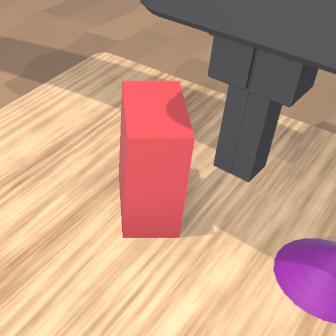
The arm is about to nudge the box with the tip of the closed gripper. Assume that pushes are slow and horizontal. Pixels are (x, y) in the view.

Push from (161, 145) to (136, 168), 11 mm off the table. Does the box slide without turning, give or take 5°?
No
